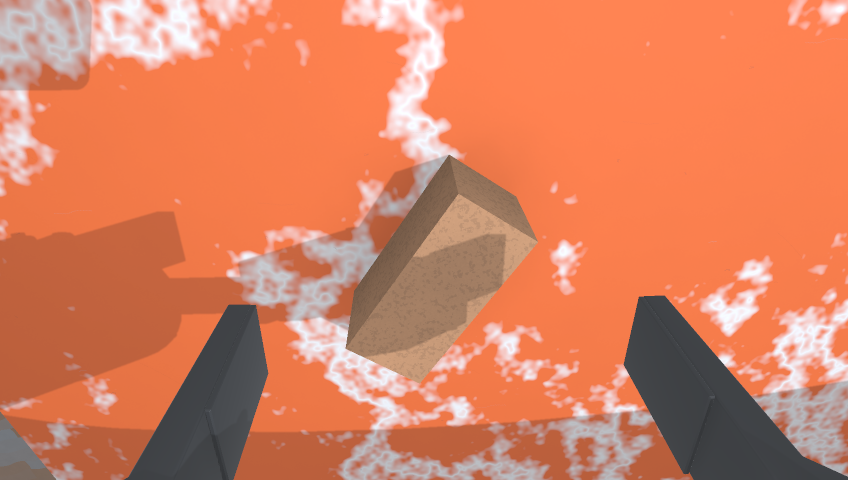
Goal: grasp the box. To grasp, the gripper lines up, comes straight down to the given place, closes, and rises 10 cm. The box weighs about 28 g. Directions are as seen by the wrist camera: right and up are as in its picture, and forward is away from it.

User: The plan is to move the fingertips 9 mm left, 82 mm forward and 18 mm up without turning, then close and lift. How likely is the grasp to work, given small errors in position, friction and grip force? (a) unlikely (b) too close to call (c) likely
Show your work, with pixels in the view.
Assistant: Open fingertips: (302, 257) and (532, 253)
Their height above the table: 17 mm
Way in: clear.
The fingers overlap it by 24 mm from their tips.
Width at the pads: 49 mm
Once gripped, the pads press on it head-on.
Weight: about 28 g
Center of mass: (434, 269), 6 mm horizontally from the middle of where it's gripped
The pads can hold that.
Answer: c
